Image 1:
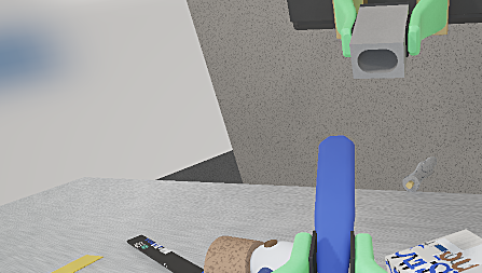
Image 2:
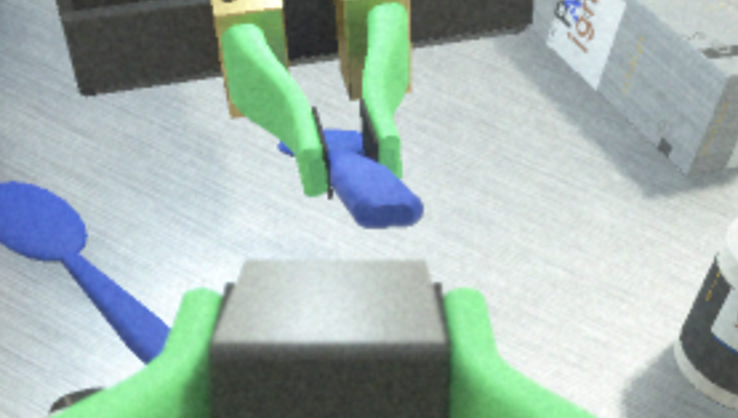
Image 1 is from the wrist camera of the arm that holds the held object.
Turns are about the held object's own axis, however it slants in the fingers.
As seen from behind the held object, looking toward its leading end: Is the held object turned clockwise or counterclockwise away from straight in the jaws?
Counterclockwise
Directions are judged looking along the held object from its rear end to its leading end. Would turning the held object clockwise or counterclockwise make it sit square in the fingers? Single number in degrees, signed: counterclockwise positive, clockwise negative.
-5
